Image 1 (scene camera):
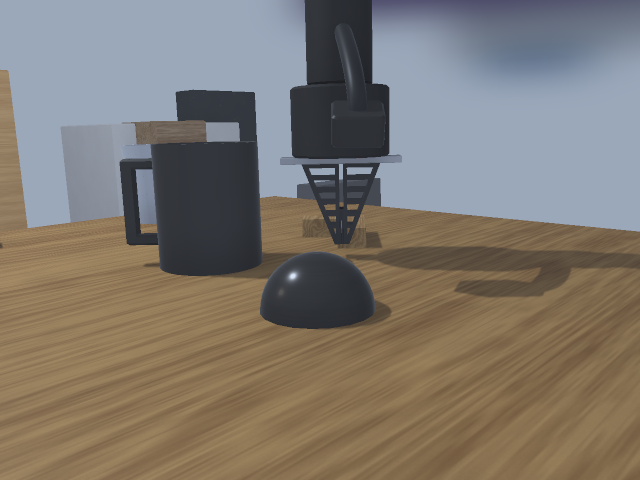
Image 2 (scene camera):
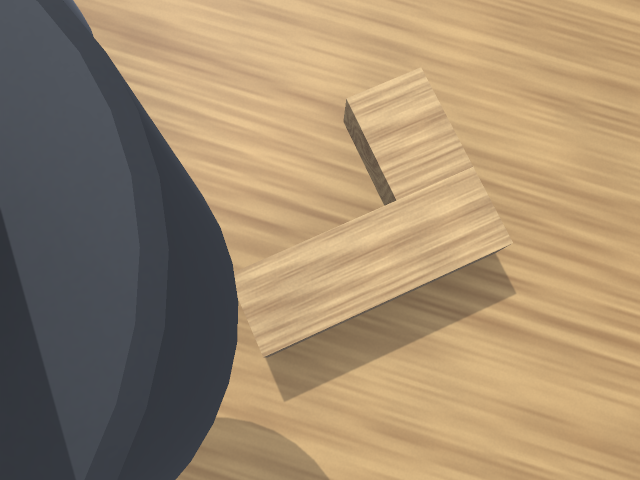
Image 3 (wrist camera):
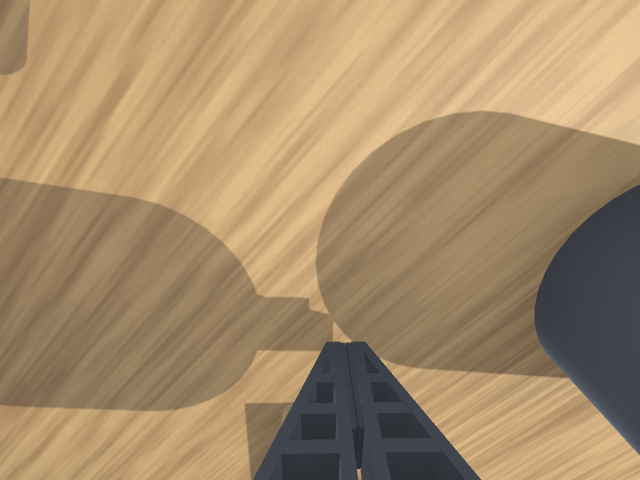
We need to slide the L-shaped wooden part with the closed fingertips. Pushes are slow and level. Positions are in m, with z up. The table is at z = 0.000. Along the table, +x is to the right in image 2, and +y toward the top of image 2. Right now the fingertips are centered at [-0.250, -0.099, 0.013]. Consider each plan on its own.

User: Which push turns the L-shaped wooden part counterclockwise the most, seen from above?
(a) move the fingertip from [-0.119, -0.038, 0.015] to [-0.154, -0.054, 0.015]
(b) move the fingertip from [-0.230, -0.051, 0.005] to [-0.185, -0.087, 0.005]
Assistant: (b)

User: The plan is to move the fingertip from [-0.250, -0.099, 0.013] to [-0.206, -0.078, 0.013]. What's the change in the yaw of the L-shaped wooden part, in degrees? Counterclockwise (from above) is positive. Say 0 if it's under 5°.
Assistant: 0

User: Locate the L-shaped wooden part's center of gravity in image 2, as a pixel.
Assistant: [380, 225]

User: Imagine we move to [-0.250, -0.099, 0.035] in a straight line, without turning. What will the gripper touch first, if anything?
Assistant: Nothing

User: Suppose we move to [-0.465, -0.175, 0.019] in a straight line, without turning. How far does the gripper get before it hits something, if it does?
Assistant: About 0.112 m

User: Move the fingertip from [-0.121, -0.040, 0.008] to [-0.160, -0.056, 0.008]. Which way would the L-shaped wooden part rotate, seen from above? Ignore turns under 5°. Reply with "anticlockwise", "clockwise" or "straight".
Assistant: straight

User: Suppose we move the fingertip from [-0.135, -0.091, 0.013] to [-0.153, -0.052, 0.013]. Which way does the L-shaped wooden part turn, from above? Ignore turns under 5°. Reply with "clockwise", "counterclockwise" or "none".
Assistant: counterclockwise

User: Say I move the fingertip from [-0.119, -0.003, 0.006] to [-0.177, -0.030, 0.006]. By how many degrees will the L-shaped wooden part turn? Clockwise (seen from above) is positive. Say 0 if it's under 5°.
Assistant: -23

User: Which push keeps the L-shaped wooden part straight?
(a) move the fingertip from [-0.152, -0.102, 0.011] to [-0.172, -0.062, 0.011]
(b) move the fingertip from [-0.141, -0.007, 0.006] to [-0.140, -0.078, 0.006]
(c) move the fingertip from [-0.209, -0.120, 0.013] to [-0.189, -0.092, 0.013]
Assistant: (a)

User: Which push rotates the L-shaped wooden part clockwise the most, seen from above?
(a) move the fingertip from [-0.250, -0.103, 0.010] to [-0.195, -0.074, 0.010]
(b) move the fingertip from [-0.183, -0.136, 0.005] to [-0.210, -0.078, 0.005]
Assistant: (b)

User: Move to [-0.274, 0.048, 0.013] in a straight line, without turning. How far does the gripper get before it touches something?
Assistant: About 0.024 m

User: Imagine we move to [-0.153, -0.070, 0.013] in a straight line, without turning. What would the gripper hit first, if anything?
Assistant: The L-shaped wooden part
